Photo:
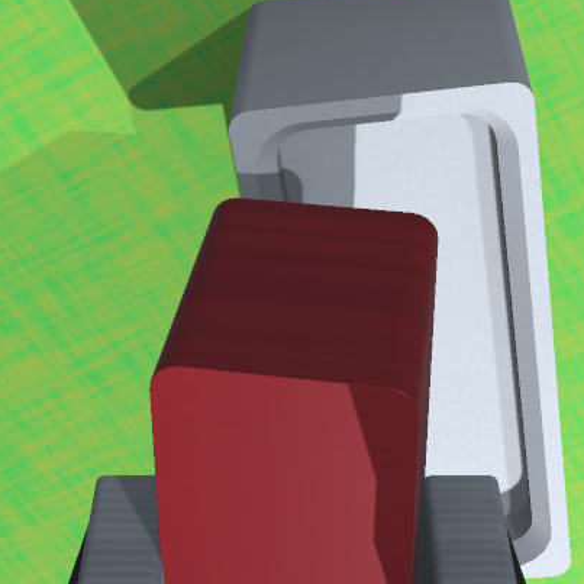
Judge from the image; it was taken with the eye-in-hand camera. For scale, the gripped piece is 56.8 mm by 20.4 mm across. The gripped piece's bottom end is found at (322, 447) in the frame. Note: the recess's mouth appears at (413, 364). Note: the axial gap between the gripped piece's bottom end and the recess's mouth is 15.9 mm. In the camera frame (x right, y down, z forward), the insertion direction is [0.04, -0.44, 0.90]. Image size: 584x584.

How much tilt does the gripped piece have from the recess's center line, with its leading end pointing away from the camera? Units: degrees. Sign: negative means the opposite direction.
-1

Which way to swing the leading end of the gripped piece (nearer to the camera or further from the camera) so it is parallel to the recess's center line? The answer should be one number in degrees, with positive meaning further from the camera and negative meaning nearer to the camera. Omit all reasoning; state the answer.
1

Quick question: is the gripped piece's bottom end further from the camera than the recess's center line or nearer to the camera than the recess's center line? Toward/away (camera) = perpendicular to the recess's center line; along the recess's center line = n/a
Nearer

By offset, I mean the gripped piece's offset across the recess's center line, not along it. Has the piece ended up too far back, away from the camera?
No

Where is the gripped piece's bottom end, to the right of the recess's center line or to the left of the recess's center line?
Left

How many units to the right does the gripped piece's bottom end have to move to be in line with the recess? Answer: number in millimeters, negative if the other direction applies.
9.6

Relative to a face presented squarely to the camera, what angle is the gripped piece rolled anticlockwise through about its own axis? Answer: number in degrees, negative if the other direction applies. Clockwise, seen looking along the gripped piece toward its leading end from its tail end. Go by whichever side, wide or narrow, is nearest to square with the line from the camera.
8

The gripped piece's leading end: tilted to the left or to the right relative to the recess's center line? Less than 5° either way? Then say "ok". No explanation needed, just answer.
Right

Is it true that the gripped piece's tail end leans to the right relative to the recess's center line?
No

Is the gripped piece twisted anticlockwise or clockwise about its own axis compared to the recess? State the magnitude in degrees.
Clockwise, 8°

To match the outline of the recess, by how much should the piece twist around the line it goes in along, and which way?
Anticlockwise, 8°.
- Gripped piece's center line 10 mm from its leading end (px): (307, 524)
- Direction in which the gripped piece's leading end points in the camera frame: [0.15, -0.45, 0.88]
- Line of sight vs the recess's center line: 39°
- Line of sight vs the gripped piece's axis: 44°
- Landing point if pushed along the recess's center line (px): (325, 343)
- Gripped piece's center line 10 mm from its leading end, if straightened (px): (319, 524)
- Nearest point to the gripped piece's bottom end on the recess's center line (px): (420, 469)
